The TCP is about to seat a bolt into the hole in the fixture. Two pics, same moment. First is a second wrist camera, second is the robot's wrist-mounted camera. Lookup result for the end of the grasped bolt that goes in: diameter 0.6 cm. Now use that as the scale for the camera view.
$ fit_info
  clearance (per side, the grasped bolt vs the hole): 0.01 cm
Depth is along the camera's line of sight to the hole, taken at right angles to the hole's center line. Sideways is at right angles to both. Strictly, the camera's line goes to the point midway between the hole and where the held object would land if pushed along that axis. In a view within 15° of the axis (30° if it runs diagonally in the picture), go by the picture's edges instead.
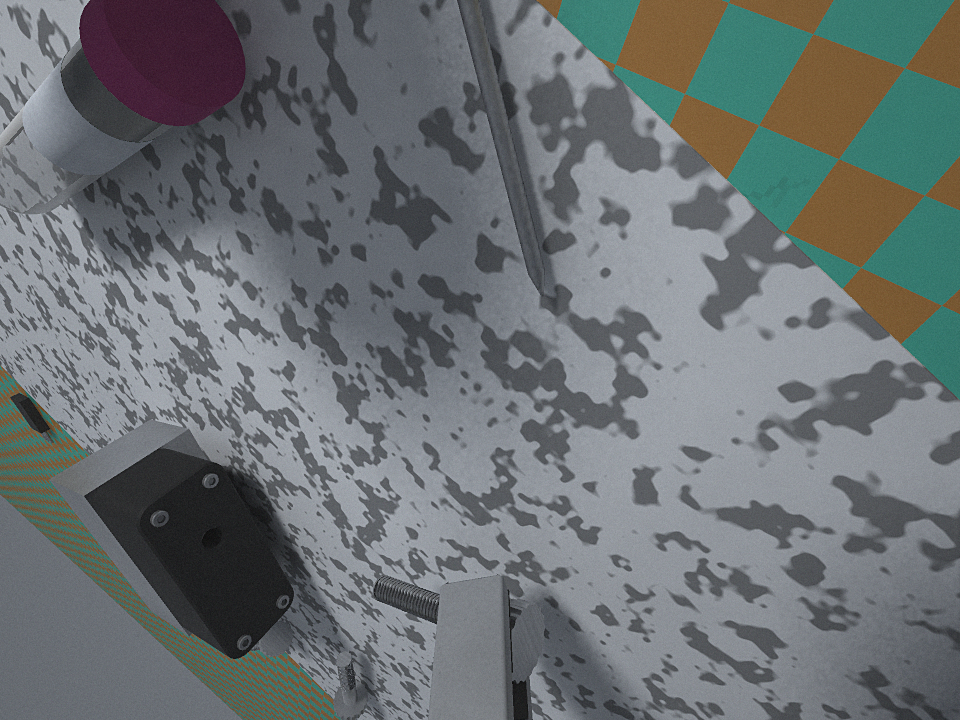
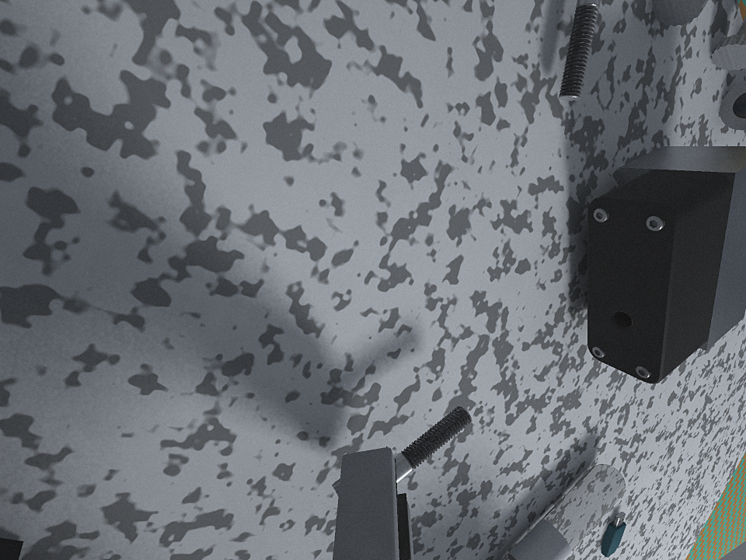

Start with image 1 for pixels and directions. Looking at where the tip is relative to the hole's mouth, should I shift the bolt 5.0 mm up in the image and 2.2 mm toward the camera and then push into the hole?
No. That move goes the wrong way. Tilt the bolt's rear end 4 degrees away from the camera, pivoting on its tip. Shift the bolt 5.0 mm down in the image and 2.2 mm toward the camera. Then slide it straight in.
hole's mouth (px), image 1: (213, 539)
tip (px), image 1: (381, 587)
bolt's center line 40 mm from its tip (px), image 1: (518, 639)
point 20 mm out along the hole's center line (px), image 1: (251, 555)
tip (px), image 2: (465, 413)
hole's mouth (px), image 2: (621, 320)
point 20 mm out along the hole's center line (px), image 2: (583, 347)
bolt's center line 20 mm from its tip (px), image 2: (412, 456)
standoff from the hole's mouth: 66.2 mm
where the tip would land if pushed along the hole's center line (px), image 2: (605, 315)
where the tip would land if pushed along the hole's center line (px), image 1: (228, 525)
